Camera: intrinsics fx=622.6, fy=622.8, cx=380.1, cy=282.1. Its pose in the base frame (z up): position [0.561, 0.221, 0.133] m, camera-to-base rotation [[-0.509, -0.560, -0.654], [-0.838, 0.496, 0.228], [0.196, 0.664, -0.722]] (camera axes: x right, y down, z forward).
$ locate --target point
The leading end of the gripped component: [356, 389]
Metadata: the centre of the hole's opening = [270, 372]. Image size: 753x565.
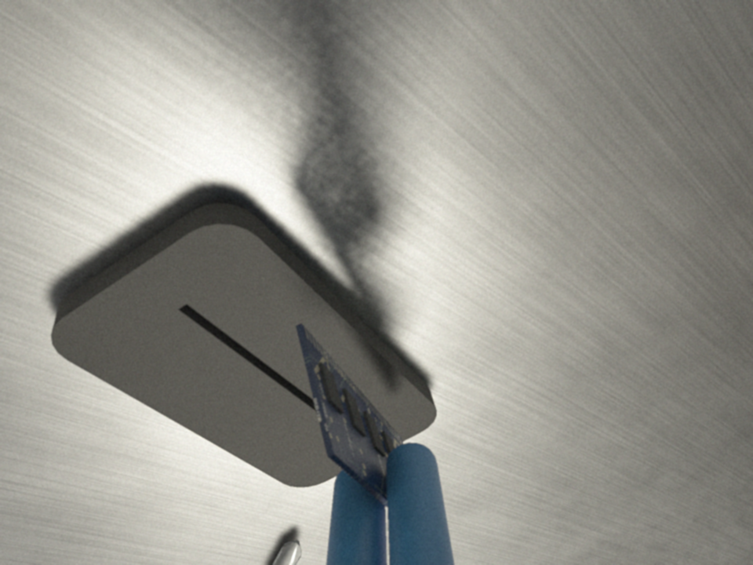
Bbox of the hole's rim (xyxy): [178, 304, 341, 425]
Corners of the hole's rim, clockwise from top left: [178, 309], [187, 304], [341, 421], [334, 425]
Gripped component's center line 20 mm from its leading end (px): [374, 451]
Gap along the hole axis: 15.0 mm
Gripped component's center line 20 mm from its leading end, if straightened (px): [369, 449]
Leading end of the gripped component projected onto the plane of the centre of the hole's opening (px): [347, 350]
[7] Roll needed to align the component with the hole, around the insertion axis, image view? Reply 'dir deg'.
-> ccw 9
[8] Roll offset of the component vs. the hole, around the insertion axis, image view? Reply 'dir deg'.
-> cw 9
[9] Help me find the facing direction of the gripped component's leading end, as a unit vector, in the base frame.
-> [0.10, 0.03, -0.99]
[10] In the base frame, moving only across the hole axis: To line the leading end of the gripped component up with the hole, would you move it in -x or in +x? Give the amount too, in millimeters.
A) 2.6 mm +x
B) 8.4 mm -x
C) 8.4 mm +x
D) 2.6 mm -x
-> C
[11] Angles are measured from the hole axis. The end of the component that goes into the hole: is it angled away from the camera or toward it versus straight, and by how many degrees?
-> Toward the camera, 4°
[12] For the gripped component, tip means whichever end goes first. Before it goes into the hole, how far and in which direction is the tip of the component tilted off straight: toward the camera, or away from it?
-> 4° toward the camera
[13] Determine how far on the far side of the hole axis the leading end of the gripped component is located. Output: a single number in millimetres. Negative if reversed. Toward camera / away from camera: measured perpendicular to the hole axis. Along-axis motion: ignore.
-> -4.2
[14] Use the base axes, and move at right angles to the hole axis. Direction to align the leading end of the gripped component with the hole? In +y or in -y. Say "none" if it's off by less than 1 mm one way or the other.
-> +y
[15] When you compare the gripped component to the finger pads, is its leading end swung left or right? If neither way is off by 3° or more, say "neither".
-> neither
